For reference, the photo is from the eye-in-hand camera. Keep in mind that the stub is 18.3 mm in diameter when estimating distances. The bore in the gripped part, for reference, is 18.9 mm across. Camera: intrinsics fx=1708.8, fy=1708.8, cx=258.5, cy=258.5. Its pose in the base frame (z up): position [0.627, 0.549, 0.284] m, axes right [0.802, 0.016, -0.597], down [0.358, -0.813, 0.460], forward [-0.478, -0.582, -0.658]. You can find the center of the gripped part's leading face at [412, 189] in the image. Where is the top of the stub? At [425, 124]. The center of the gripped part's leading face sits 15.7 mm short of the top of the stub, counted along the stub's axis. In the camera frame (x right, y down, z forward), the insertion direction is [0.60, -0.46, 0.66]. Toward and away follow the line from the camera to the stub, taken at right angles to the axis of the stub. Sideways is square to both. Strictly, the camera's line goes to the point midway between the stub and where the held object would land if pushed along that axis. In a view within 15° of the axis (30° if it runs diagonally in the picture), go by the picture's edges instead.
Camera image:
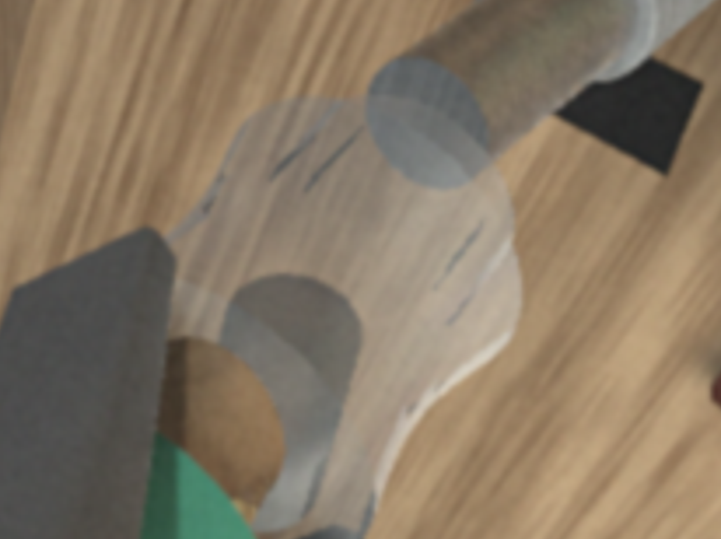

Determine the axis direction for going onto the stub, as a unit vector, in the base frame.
[0.00, 0.00, -1.00]

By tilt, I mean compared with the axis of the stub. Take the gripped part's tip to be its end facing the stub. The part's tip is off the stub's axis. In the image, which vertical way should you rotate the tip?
Down

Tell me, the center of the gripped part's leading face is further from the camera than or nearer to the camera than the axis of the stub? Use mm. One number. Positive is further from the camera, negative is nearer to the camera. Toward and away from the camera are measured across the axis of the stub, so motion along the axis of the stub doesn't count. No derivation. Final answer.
-6

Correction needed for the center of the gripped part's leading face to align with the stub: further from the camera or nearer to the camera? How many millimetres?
further, 6 mm

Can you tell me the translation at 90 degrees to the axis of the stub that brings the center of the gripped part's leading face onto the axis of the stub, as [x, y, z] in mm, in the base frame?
[-7.9, -1.6, 0.0]

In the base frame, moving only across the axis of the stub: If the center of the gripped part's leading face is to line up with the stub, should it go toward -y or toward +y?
-y

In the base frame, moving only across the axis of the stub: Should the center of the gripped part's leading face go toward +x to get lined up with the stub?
no

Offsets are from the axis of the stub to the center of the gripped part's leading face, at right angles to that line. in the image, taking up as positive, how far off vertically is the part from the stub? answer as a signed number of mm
-5 mm

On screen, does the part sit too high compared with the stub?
No

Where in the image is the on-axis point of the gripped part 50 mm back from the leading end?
[168, 472]

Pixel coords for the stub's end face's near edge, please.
[469, 89]

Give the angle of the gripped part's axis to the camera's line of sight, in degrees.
48°

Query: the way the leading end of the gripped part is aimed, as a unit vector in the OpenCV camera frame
[0.54, -0.59, 0.60]

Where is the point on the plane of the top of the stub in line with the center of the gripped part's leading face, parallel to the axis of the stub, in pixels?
[480, 133]

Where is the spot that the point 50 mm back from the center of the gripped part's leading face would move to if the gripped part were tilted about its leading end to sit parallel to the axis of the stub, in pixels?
[137, 410]

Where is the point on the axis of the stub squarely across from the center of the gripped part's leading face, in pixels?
[355, 178]

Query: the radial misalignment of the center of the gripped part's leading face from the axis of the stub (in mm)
8 mm
